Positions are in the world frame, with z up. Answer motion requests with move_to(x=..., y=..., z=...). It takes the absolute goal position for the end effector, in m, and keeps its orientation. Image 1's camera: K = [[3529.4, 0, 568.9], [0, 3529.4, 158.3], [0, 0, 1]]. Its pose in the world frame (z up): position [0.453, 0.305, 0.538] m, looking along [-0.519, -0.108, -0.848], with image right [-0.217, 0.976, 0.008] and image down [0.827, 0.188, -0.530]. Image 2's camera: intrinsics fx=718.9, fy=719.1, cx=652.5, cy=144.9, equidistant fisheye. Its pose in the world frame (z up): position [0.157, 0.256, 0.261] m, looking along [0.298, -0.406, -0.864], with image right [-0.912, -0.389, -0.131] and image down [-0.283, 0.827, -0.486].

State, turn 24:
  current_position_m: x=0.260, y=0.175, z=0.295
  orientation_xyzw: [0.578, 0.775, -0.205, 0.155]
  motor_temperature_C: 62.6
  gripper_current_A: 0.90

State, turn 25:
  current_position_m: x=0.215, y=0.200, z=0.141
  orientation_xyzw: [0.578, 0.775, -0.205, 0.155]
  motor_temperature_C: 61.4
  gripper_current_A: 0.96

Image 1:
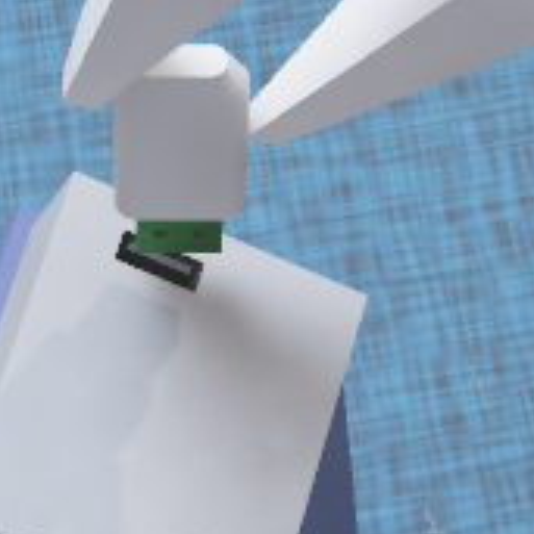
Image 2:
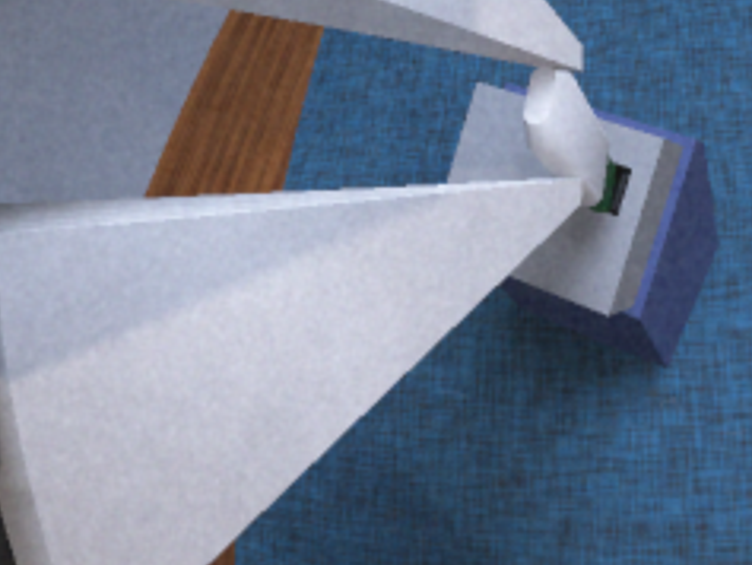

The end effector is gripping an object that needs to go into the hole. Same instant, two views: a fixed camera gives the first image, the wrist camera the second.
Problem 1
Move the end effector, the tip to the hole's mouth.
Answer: move_to(x=0.215, y=0.197, z=0.134)
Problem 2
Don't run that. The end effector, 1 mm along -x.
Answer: move_to(x=0.214, y=0.200, z=0.141)
